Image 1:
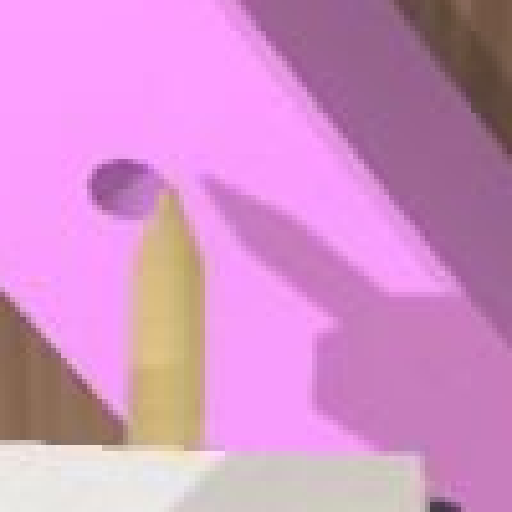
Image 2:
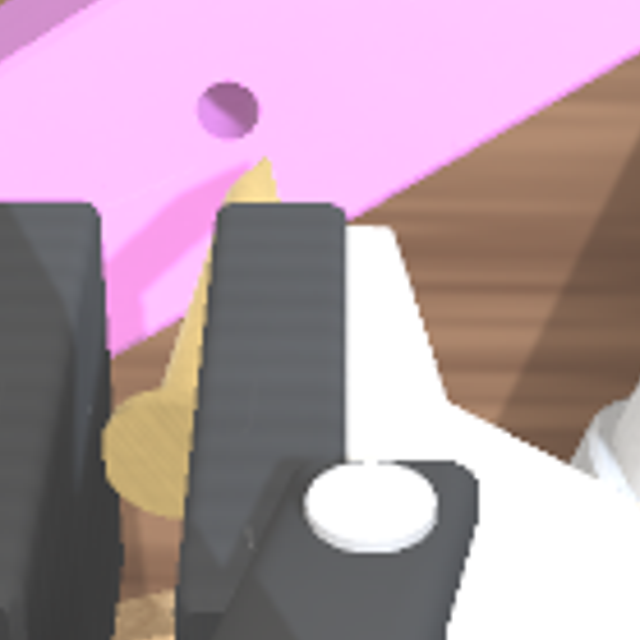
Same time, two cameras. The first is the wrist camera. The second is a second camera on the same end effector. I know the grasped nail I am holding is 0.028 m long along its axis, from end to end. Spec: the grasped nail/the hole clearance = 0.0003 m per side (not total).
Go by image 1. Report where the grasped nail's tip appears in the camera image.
(169, 185)
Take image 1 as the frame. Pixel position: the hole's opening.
(128, 190)
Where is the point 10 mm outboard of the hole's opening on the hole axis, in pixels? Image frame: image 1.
(95, 338)
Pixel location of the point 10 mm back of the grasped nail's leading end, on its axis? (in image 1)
(165, 358)
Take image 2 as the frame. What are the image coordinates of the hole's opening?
(227, 110)
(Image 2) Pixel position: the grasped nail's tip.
(266, 160)
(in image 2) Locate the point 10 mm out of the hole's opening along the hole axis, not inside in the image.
(217, 183)
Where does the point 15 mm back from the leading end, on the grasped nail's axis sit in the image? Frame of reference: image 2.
(220, 306)
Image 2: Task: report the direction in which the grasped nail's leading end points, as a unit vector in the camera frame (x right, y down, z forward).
[0.11, -0.51, 0.85]
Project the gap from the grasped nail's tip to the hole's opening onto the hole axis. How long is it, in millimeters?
2.1 mm
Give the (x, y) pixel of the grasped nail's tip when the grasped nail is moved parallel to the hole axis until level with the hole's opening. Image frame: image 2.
(267, 145)
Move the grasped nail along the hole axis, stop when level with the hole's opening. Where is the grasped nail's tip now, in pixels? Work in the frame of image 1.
(175, 156)
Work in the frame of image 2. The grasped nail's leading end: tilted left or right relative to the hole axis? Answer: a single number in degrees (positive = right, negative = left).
6
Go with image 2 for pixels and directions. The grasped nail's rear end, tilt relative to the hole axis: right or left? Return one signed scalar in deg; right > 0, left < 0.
-6
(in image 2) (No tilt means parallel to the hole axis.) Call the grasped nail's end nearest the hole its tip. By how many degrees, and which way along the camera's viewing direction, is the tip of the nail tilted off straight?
7° toward the camera
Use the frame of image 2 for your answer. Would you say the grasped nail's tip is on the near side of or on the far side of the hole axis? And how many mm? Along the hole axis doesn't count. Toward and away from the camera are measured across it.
1.9 mm to the far side
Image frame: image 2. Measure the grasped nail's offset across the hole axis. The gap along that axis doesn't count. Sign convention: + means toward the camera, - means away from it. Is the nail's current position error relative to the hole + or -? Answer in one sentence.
The error is -.
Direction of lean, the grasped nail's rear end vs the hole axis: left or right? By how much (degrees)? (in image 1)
7 degrees right
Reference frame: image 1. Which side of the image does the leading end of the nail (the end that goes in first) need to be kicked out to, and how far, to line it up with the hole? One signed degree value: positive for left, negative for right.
-7°
